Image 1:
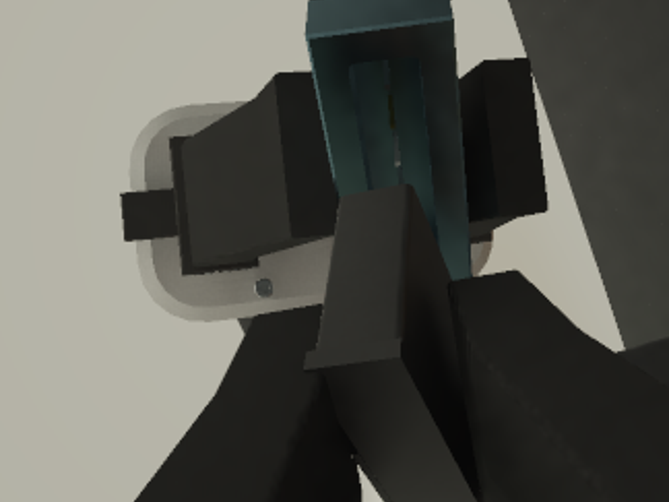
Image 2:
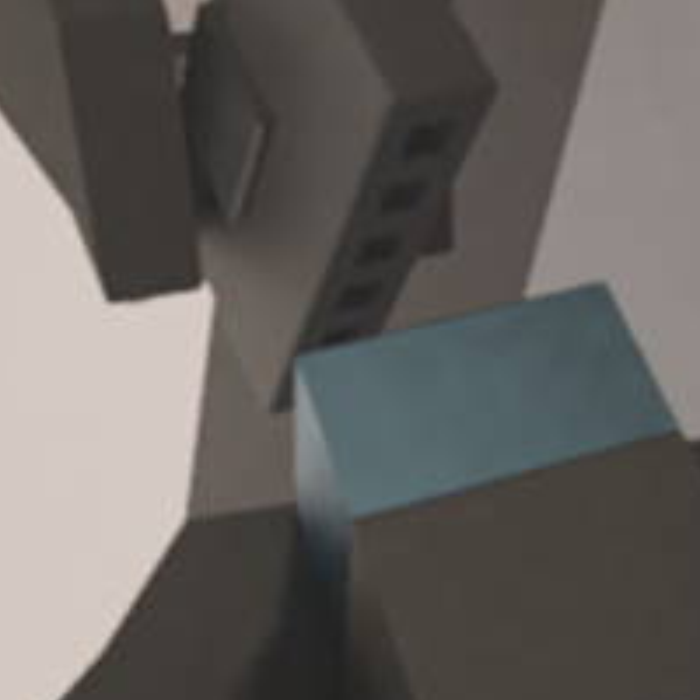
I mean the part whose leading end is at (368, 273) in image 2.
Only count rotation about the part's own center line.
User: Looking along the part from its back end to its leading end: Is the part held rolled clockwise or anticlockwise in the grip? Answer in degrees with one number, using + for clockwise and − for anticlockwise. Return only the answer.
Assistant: -12
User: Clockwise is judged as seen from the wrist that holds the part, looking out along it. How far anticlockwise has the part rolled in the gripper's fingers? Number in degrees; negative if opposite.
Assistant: +12
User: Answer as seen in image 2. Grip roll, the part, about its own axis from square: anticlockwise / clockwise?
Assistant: clockwise
